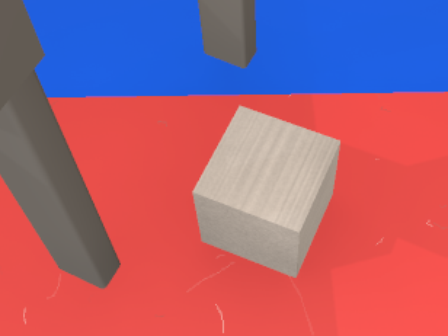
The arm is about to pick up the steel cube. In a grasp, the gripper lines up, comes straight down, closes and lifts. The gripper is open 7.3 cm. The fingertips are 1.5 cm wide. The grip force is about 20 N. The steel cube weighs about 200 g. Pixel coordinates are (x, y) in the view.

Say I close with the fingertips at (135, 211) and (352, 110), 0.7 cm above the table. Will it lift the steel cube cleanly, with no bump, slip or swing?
No.
